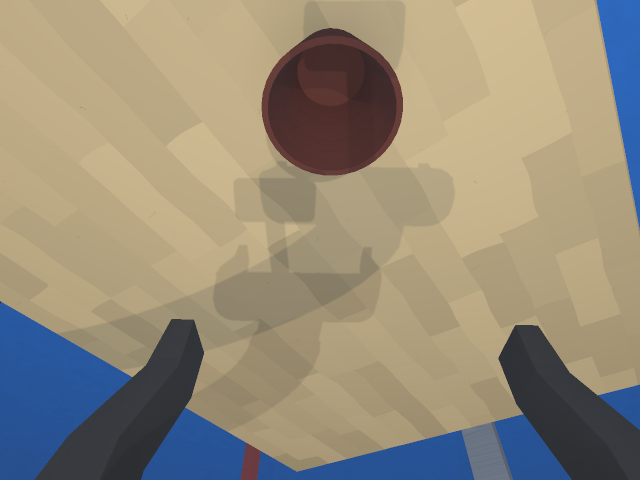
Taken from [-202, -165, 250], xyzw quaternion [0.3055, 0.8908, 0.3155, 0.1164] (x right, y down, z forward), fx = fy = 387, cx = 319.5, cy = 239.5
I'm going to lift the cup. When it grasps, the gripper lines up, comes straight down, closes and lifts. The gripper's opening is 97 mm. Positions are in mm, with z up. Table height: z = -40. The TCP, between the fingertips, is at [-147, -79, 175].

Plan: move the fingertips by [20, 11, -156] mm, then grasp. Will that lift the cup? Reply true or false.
false

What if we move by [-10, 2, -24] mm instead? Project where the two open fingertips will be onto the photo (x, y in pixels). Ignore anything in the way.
[240, 273] and [512, 278]

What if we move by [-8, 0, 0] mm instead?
[216, 327] and [531, 333]

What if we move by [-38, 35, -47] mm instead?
[352, 251] and [587, 255]

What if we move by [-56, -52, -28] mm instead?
[215, 59] and [604, 64]
